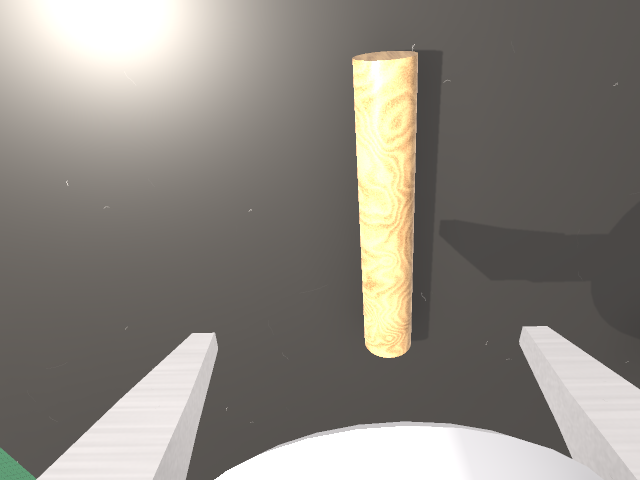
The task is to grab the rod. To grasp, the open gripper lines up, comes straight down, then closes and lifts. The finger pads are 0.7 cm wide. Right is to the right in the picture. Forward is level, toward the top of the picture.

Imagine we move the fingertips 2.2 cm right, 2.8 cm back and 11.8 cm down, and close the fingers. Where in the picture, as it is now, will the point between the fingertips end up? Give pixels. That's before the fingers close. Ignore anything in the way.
(386, 234)

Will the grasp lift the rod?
No.

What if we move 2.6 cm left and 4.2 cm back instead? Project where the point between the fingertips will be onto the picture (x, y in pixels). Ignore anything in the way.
(288, 423)

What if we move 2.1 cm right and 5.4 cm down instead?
(405, 249)

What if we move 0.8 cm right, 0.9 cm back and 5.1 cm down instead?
(374, 271)

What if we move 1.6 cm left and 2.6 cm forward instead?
(315, 267)

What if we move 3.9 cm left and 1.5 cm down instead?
(250, 306)

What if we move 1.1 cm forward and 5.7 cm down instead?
(357, 222)

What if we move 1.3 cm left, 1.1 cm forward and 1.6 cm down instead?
(326, 278)

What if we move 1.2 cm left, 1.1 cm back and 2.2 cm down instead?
(328, 319)
